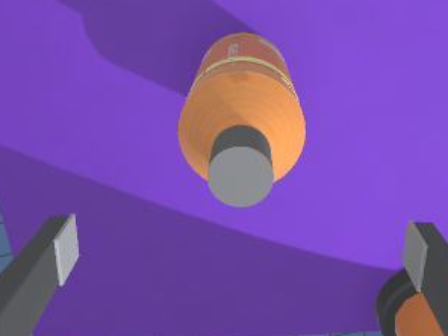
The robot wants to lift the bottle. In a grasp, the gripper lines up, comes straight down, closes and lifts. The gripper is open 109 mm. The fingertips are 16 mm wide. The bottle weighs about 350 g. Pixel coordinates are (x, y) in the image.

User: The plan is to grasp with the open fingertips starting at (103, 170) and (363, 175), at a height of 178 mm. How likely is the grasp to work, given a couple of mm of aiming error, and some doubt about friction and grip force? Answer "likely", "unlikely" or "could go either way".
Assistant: could go either way
